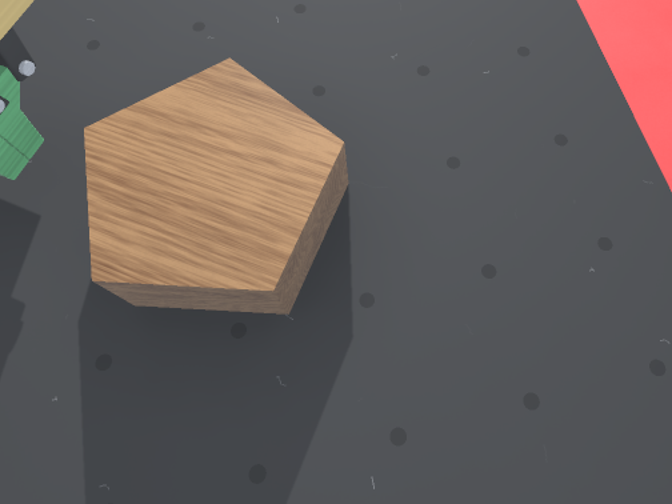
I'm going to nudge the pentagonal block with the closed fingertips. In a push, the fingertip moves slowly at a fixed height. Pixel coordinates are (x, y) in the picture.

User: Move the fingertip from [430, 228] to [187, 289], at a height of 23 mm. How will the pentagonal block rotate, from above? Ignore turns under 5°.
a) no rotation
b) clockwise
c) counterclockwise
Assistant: b
